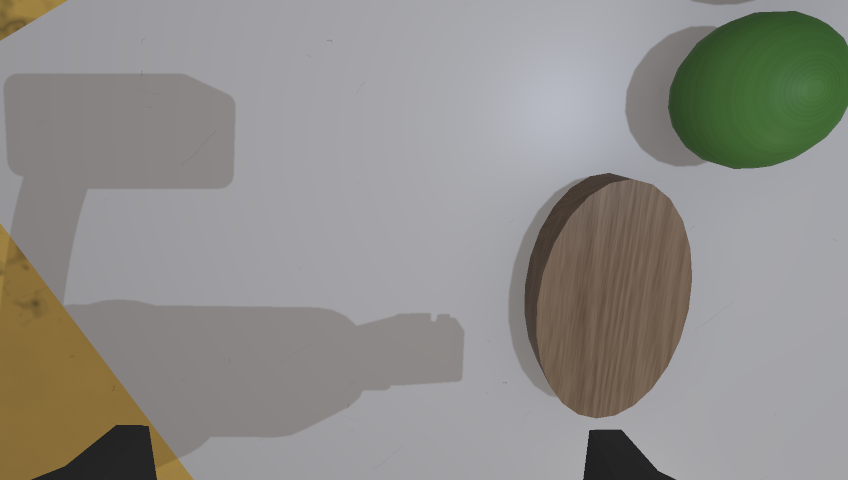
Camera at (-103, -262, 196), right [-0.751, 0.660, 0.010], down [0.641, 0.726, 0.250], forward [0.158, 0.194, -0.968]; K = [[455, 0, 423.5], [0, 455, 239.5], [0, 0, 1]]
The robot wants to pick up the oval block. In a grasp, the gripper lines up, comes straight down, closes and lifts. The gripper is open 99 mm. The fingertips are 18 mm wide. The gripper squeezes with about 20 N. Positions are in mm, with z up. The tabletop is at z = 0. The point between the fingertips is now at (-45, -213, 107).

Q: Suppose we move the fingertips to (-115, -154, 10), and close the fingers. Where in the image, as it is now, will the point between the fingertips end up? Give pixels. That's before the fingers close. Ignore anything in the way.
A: (604, 295)

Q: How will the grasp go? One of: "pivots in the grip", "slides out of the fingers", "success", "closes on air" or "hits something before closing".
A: success

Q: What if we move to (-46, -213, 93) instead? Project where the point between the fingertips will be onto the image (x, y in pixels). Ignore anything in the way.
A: (379, 419)

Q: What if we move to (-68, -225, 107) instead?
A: (411, 365)
